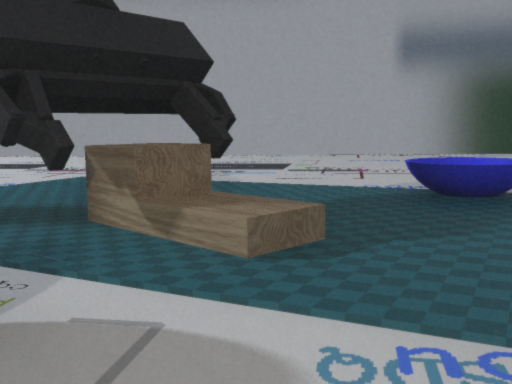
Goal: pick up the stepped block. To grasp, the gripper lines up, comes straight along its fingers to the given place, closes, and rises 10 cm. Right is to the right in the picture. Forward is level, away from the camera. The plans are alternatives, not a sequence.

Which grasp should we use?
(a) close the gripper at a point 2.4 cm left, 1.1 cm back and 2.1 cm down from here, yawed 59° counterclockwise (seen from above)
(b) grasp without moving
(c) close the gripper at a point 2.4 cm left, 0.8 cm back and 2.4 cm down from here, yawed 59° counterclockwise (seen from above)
(b)
